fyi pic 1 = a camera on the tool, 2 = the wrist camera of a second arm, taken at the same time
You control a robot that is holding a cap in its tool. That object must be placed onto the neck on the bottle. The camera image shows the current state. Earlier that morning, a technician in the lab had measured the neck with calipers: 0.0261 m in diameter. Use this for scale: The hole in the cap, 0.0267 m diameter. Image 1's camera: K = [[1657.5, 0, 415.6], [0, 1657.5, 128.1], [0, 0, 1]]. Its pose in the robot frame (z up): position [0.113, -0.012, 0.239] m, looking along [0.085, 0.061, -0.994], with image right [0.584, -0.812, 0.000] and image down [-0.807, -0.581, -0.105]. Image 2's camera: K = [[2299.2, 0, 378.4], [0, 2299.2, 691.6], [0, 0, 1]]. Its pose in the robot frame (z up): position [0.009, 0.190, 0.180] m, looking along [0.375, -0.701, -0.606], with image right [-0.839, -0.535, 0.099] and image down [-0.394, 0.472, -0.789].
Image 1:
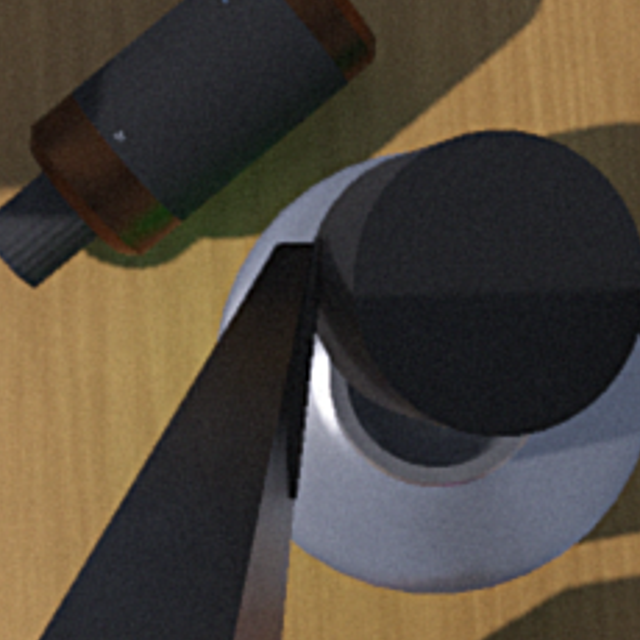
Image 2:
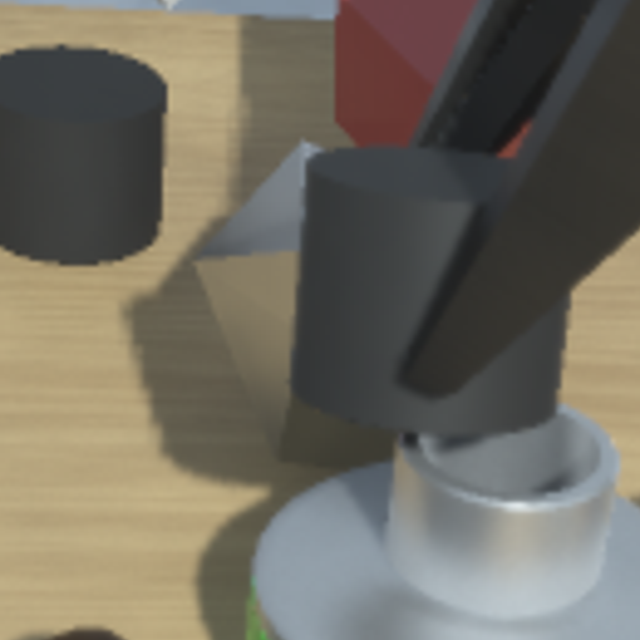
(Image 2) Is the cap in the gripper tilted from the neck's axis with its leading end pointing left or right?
Right

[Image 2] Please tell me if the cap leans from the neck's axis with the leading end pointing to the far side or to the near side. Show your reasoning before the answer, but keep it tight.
If it were straight, the cap would be seen about 60° from end-on
It's seen about 74° from end-on
Its back end leans 74 - 60 = 14° to the far side, so its leading end points to the near side
So: Near side

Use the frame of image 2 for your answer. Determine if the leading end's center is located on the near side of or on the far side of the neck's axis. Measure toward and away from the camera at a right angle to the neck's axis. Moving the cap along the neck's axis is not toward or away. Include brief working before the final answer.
Leading end at (423, 396), neck at (509, 444)
Gap along the axis ≈ 5.6 mm
Pushed straight on, it lands at (417, 438)
Its miss has a component of 7.2 px to the near side
Scale that way ≈ 4.46 px/mm
Offset = 7.2 / 4.46 = 1.6 mm
So: Near side
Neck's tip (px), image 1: (436, 375)
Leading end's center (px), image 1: (438, 283)
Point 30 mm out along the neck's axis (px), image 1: (440, 388)
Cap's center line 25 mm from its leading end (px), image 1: (502, 281)
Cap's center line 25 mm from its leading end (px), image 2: (445, 176)
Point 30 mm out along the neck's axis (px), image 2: (547, 207)
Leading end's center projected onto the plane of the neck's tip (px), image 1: (437, 283)
